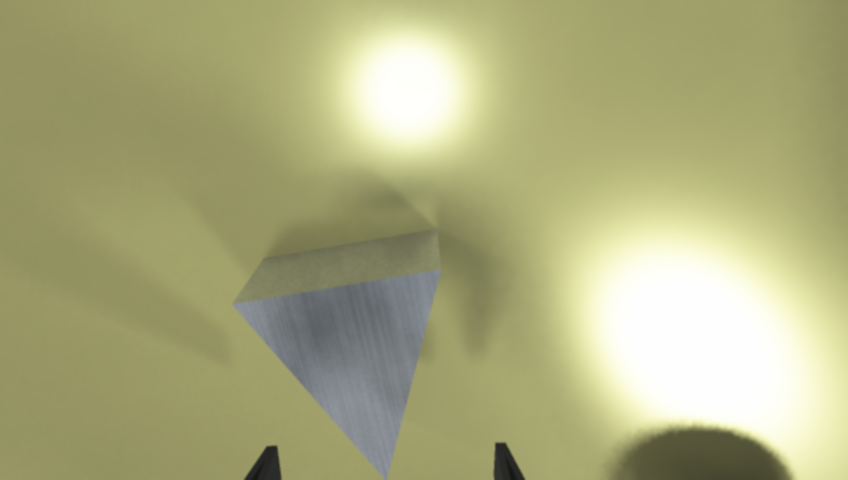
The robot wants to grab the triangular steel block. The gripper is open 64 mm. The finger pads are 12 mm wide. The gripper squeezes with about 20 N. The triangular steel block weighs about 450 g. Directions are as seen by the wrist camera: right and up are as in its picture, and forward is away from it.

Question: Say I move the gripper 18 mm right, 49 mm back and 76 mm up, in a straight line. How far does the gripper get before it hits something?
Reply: All the way

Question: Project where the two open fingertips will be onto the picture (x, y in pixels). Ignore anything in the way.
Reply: (302, 192) and (613, 189)
